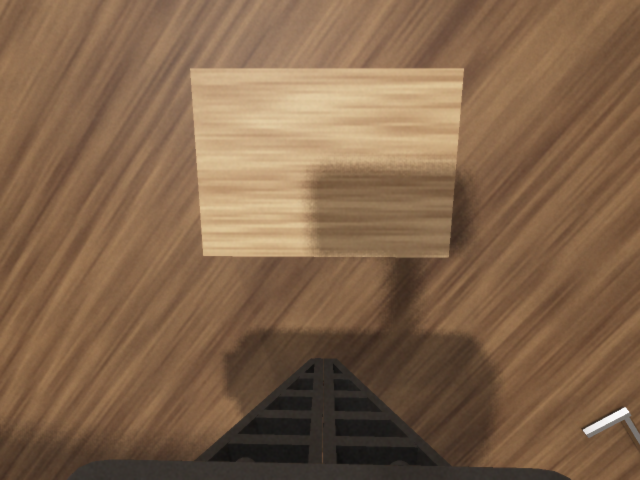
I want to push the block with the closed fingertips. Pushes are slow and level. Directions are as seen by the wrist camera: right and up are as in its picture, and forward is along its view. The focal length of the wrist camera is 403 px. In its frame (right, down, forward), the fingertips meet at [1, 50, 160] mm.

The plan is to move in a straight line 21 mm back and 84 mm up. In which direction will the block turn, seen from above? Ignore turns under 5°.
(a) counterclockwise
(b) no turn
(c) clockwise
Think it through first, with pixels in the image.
The push goes from [323, 365] to [324, 140].
In the image, it goes mostly up.
The center of mass is at [325, 164].
The push's line passes through the center of mass.
Pushing up, through the center of mass, slides it with almost no turn.
Answer: b
